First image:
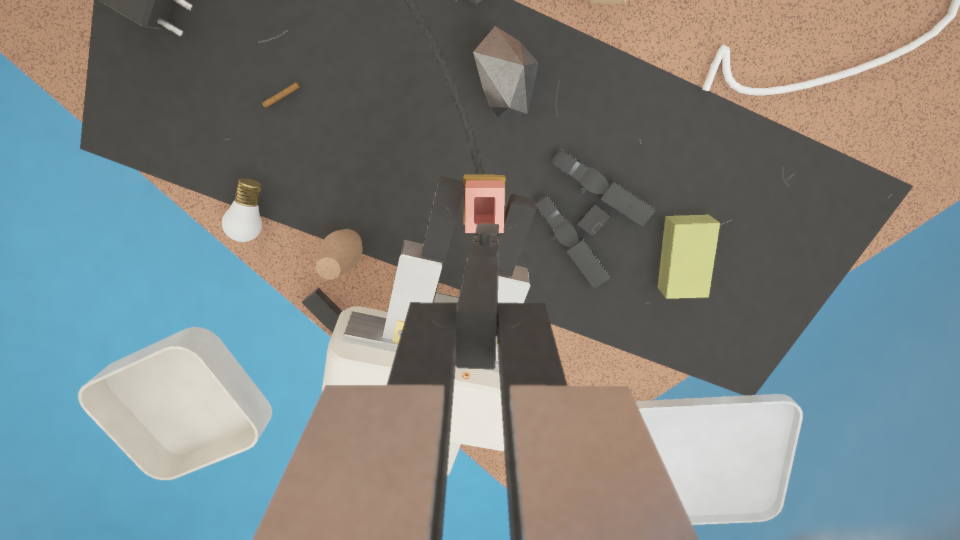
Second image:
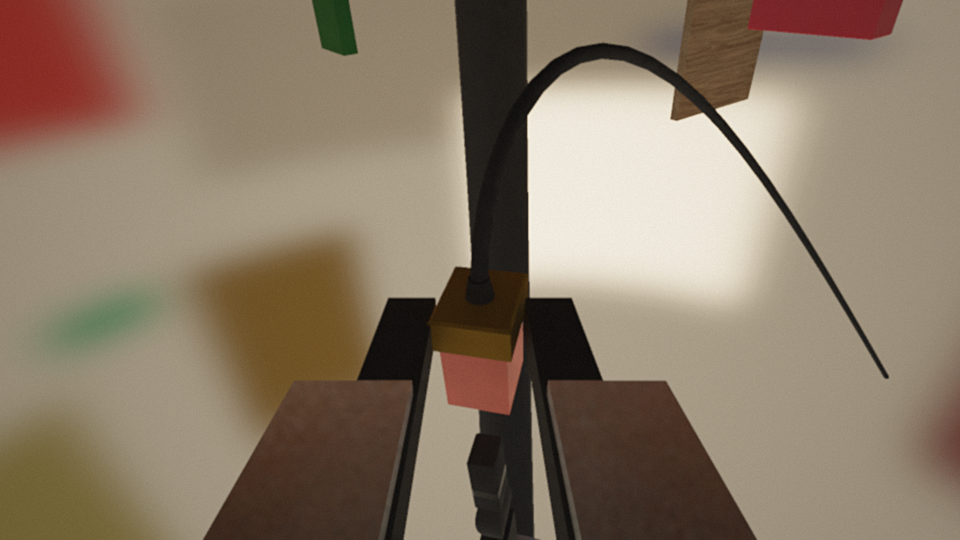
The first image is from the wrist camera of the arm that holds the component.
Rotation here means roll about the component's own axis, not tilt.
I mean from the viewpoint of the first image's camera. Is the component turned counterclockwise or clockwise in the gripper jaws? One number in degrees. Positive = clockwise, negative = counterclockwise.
0
